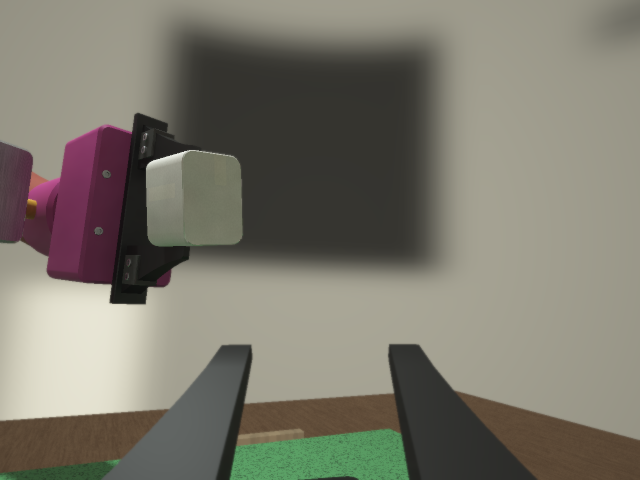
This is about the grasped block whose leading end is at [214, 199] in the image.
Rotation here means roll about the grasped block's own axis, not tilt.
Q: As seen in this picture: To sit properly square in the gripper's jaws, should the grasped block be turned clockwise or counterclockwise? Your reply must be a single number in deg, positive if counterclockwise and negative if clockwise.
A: -9
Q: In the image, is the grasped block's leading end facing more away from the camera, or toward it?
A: Toward
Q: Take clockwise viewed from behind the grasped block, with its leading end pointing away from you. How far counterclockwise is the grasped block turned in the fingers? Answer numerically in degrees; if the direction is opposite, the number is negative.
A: -9
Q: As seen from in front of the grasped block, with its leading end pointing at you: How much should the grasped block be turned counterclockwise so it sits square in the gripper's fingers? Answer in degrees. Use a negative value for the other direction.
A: -9
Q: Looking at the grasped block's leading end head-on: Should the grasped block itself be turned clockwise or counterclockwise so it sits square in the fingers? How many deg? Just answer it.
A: Clockwise, 9°
